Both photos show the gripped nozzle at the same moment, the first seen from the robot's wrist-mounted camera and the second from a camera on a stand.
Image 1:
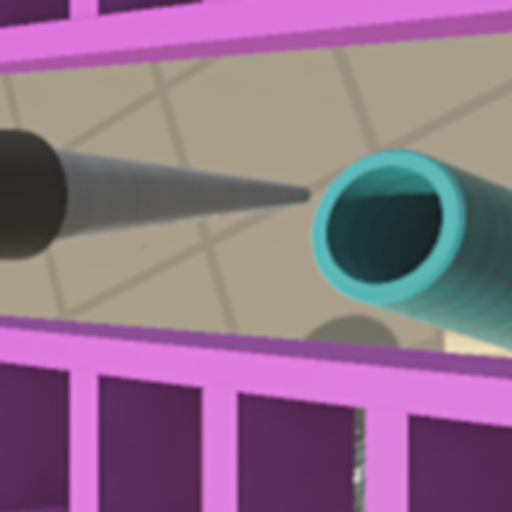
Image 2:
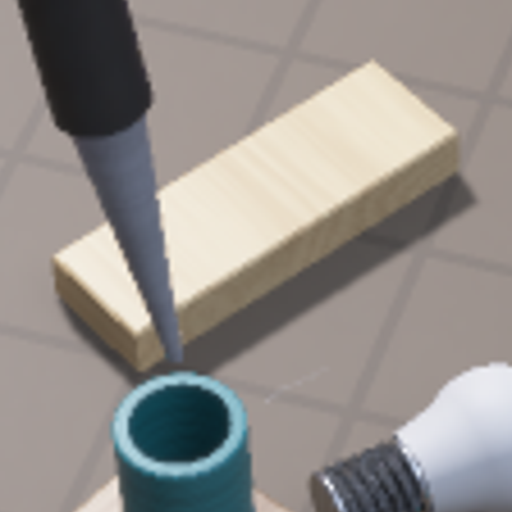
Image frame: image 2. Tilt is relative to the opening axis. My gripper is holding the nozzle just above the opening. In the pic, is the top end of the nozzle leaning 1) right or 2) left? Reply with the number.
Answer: 2

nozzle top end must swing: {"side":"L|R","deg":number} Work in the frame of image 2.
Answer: {"side":"R","deg":8}

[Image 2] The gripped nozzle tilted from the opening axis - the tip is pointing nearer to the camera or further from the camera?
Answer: nearer

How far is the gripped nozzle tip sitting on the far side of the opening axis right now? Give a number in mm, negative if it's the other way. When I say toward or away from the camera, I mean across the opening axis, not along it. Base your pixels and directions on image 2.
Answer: 0.1

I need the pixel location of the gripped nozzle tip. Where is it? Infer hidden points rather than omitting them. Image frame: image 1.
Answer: (302, 195)

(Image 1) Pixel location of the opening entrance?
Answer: (382, 224)

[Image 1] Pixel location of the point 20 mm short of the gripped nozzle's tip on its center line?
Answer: (168, 194)

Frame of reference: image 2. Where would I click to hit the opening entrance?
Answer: (179, 424)

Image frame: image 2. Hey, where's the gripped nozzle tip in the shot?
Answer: (175, 357)

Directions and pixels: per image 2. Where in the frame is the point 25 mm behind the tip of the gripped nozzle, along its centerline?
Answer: (130, 203)

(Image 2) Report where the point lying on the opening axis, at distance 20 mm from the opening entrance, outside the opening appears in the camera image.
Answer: (169, 323)

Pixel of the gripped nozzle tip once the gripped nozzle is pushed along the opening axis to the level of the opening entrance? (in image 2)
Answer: (182, 423)

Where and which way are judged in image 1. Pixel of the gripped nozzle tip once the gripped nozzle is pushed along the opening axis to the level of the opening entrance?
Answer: (379, 223)

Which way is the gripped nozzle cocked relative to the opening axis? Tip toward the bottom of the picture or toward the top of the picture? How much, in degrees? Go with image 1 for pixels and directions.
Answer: up, 13°

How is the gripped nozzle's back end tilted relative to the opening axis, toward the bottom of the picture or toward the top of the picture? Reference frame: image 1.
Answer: down
